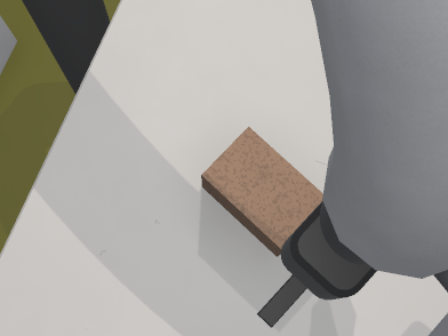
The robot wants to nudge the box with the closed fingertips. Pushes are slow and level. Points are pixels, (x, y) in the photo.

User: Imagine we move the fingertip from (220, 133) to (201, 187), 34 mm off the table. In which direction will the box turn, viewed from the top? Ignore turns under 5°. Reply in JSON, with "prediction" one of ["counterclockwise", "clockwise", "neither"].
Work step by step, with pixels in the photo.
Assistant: In the photo, it goes mostly down.
The center of mass is at (263, 193). Projected to the push's height, it's at (265, 189).
The push's line passes left of the center of mass.
Pushing down, left of the center of mass, turns it counterclockwise.
Answer: {"prediction": "counterclockwise"}
